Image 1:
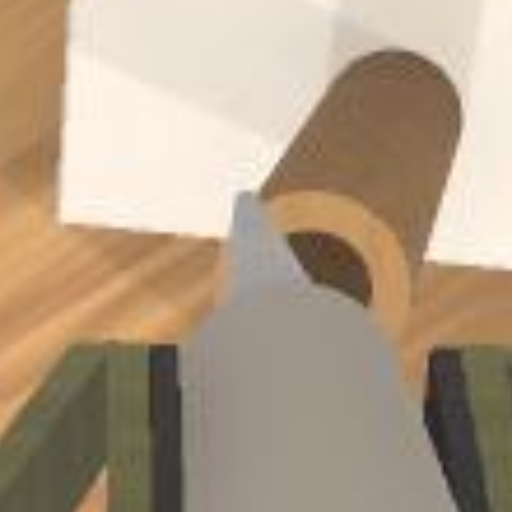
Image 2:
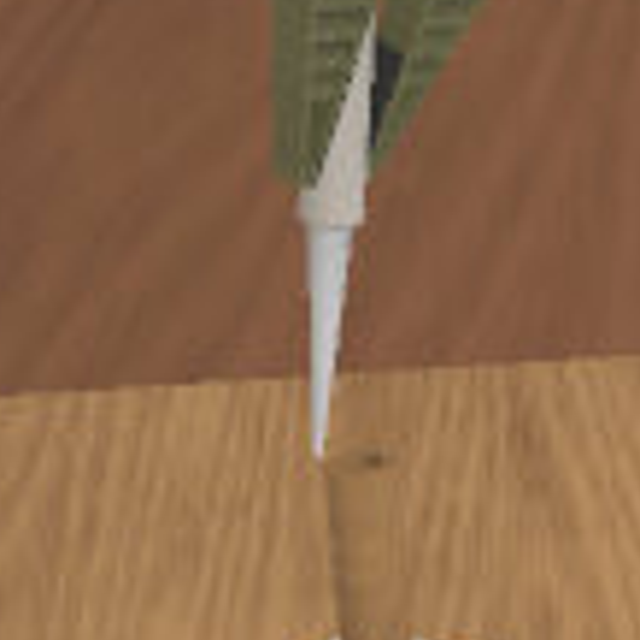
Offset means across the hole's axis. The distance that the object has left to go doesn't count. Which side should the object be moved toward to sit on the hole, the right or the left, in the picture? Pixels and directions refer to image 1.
right
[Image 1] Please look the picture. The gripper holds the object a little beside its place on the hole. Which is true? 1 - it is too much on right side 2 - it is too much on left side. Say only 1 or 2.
2
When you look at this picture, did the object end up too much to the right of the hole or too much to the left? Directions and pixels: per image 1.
left
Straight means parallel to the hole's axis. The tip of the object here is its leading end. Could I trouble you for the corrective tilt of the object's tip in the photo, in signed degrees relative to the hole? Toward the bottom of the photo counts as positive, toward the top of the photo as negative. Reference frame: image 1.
+1.9°
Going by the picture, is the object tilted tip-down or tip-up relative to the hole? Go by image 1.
tip-up
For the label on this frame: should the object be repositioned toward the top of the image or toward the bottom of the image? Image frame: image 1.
Bottom
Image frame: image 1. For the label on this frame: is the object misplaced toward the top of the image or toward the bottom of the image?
Top
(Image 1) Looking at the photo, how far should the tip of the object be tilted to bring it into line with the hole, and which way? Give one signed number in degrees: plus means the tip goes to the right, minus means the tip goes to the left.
10.4°
